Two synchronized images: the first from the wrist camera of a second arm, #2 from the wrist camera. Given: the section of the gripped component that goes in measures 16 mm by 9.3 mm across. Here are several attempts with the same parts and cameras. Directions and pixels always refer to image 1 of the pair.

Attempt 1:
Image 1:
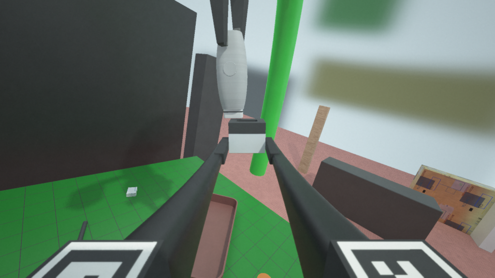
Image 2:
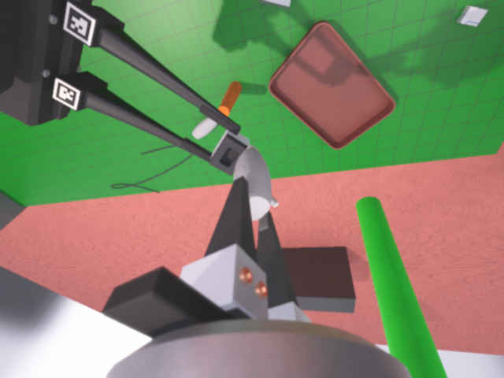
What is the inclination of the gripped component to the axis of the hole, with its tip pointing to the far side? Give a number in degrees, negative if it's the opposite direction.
-3.4

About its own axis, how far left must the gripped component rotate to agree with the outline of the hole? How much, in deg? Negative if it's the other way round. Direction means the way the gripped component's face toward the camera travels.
-4.0

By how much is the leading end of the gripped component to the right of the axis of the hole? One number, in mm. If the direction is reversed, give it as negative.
-11

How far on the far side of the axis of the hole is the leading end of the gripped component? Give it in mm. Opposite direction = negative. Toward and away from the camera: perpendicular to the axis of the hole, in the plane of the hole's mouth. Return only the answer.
12

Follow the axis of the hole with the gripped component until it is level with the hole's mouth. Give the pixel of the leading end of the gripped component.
x=233, y=118

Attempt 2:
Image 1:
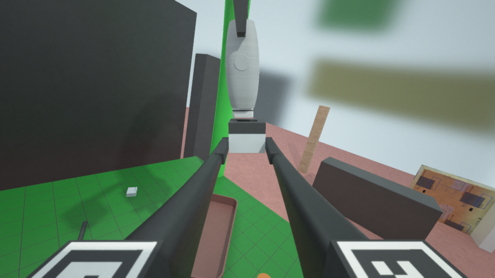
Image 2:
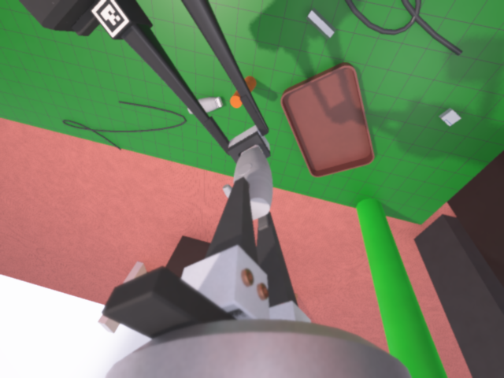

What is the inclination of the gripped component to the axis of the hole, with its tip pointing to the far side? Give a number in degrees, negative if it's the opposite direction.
-2.5

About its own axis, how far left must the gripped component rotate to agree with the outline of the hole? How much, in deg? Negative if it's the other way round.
-0.5

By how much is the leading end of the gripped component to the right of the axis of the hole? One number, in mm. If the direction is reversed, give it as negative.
-3

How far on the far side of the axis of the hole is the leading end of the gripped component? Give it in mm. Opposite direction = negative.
-1

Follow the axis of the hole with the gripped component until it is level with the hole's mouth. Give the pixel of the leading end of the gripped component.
x=243, y=120
